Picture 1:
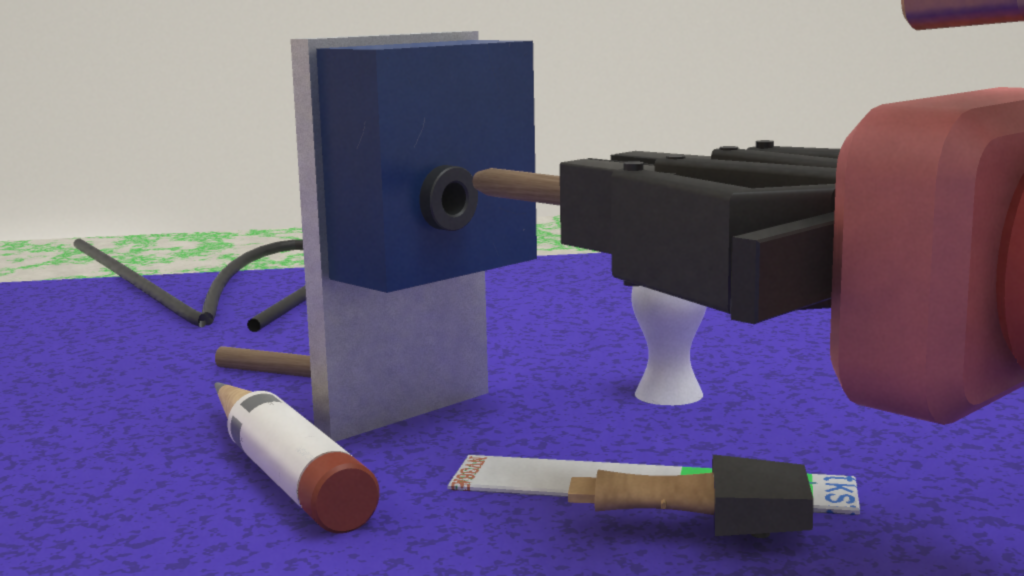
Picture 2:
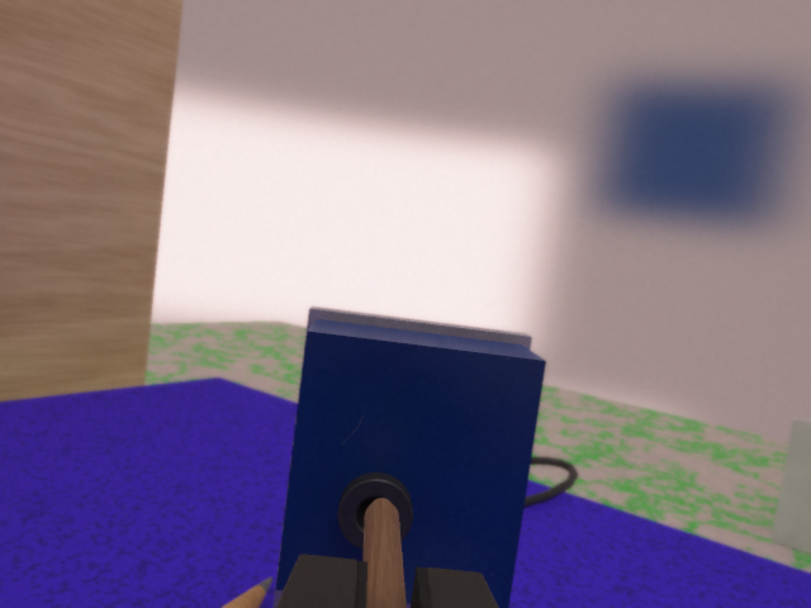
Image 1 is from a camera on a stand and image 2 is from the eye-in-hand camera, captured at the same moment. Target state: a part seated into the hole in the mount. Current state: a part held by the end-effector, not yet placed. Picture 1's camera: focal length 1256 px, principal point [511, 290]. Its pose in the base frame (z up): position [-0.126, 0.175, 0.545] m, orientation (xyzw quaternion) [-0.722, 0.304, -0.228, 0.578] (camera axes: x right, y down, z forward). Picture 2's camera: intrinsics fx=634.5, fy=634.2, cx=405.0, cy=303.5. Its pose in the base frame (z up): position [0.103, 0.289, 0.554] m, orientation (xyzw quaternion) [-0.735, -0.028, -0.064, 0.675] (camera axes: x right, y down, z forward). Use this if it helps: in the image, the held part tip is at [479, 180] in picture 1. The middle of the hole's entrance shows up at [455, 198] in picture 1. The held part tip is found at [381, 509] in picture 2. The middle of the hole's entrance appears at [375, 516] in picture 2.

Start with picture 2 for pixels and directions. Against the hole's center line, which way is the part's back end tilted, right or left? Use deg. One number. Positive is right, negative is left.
0
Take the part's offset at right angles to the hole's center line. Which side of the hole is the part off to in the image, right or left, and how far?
Right, 1 mm
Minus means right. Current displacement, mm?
-1 mm
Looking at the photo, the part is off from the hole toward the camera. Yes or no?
Yes
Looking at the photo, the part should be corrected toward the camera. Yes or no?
No
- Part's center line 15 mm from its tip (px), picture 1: [517, 185]
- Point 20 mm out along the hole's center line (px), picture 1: [504, 205]
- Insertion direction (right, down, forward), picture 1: [-0.70, -0.15, 0.70]
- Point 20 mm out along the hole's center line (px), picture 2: [375, 555]
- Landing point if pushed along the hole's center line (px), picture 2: [381, 492]
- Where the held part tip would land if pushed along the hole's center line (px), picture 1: [456, 177]
